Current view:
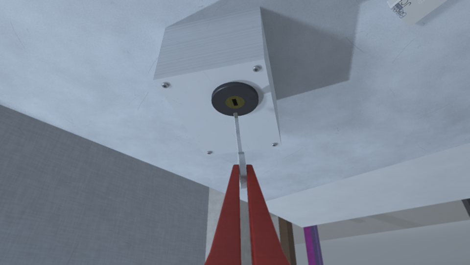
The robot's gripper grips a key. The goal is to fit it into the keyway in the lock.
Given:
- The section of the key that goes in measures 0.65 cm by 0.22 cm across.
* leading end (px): [235, 113]
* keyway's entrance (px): [234, 102]
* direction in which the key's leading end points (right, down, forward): [-0.09, -0.80, 0.59]
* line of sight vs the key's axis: 50 deg
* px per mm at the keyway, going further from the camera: 1.0
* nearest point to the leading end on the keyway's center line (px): [234, 112]
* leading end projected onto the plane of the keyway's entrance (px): [235, 103]

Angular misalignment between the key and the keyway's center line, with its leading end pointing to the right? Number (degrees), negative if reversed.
-5

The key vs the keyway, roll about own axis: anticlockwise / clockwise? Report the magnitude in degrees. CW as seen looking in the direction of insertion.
Hard to tell from this view: somewhere between 37 deg clockwise and 0 deg. A closer look or another angle would help.

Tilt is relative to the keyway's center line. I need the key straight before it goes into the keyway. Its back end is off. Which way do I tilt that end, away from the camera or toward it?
Away from the camera.

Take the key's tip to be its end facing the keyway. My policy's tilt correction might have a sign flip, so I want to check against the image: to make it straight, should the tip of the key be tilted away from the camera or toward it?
The tip should be tilted toward the camera.
